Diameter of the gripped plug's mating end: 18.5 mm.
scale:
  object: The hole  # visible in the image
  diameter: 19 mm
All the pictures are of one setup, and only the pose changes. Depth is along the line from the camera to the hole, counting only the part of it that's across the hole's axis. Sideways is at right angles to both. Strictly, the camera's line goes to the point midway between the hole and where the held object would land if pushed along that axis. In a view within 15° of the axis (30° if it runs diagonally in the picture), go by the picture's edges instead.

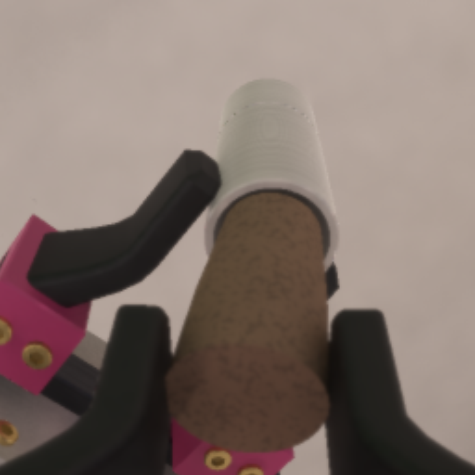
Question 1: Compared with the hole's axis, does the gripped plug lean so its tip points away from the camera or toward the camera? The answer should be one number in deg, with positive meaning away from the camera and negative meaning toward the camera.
-4

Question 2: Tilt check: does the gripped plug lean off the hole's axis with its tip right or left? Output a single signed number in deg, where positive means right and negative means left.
6

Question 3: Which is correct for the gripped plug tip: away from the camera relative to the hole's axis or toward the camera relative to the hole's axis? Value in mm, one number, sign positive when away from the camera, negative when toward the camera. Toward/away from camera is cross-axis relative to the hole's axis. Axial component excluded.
-2

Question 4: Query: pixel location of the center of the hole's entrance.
(271, 240)

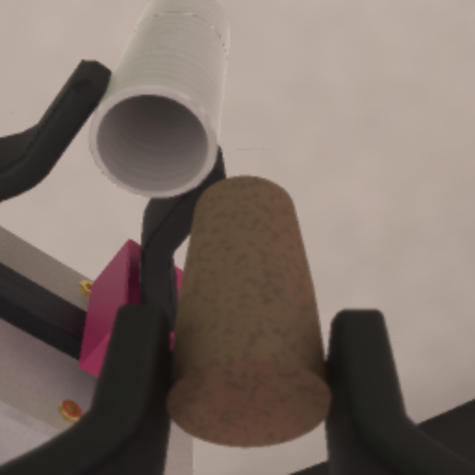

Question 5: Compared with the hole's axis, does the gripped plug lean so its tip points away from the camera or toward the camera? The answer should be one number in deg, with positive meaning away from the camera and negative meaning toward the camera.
-4

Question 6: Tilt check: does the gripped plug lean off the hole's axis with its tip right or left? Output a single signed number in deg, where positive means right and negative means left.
-3

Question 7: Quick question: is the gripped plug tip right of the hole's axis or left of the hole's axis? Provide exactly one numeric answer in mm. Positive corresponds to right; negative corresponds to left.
16

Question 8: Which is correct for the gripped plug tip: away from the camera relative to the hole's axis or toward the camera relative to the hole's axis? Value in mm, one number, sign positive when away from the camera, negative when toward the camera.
3

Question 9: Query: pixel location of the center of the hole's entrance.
(151, 145)

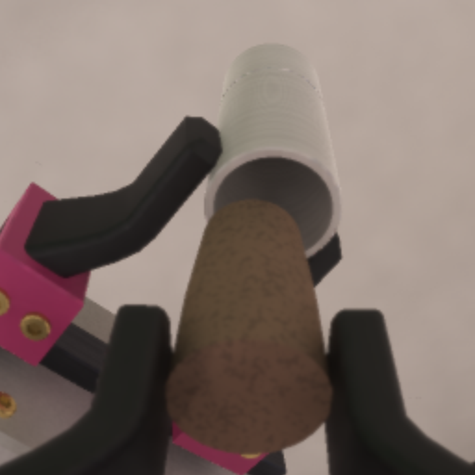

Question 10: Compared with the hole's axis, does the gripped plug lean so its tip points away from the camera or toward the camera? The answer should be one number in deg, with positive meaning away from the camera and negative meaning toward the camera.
2

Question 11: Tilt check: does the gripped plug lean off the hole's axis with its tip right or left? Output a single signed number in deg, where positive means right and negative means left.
-1

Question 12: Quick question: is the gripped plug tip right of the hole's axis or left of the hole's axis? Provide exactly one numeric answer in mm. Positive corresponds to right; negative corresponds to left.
-3

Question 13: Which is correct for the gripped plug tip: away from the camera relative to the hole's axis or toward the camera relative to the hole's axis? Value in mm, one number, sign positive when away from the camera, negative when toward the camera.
5

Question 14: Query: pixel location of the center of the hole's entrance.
(273, 210)

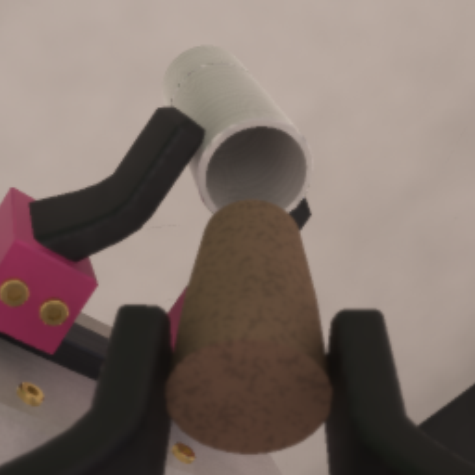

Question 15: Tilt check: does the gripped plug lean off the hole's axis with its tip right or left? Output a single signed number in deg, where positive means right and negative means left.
13

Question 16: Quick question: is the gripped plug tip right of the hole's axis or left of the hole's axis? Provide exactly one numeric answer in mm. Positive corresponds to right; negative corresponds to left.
-6

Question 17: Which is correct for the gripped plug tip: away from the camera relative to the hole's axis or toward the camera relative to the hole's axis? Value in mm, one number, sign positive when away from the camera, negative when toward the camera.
1

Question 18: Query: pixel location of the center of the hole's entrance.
(256, 175)

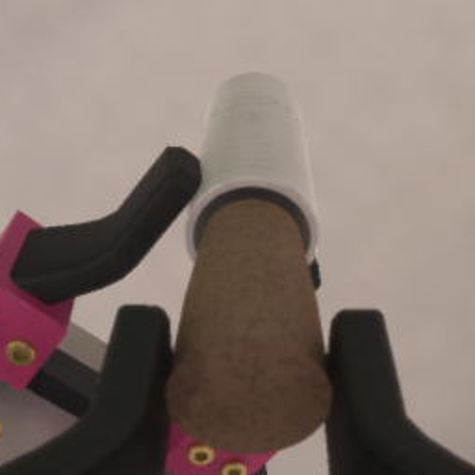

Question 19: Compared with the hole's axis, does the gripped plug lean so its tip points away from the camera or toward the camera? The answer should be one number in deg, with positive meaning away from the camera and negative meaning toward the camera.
0

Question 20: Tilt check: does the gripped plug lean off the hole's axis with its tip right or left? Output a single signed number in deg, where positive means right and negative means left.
0

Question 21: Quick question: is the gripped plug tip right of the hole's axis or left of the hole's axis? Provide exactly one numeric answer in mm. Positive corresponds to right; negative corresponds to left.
0

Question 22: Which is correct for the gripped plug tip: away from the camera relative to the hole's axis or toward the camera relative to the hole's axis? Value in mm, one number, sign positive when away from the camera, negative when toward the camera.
0

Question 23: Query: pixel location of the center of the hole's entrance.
(251, 238)

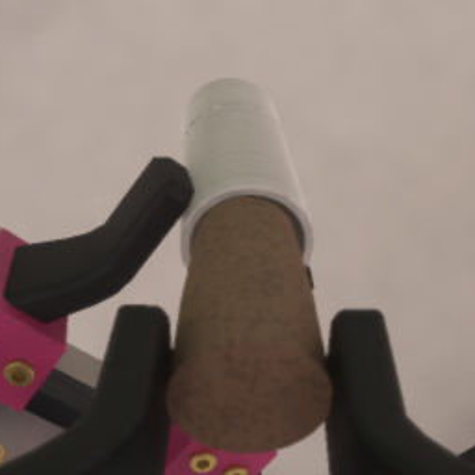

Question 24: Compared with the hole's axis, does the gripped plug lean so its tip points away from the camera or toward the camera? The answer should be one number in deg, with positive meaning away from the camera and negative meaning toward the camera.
0

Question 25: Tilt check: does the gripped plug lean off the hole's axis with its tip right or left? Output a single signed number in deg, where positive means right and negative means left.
4

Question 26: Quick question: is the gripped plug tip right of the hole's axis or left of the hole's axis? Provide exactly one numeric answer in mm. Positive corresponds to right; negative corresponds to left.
0

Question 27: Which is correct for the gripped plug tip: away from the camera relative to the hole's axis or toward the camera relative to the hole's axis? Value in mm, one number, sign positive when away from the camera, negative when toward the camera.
-2

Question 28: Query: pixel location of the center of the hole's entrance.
(247, 246)
